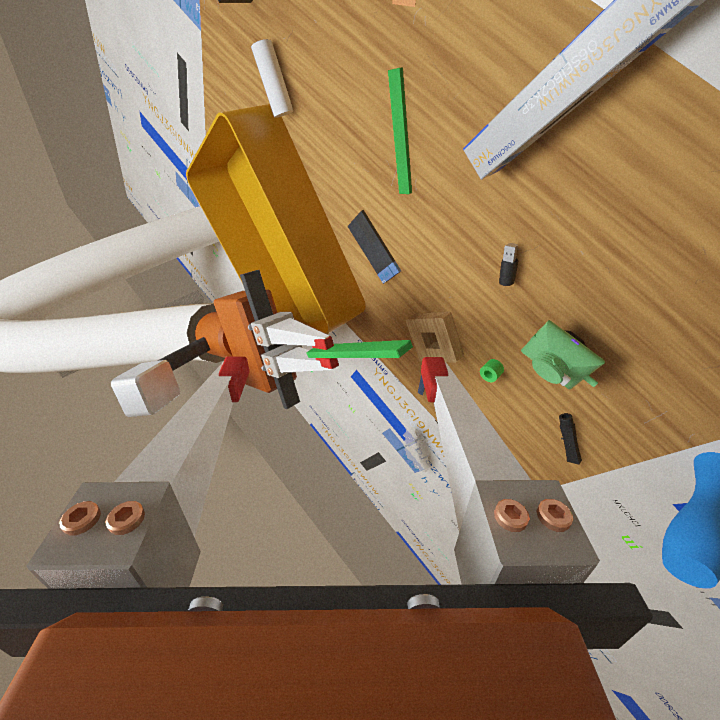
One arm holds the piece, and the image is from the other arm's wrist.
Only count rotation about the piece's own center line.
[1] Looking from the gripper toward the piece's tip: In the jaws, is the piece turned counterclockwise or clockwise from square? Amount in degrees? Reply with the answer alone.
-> 7° clockwise
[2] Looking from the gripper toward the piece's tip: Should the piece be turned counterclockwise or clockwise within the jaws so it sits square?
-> counterclockwise
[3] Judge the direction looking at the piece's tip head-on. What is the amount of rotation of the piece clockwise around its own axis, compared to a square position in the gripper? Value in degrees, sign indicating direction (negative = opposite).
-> -7
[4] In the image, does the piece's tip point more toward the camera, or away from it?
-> toward
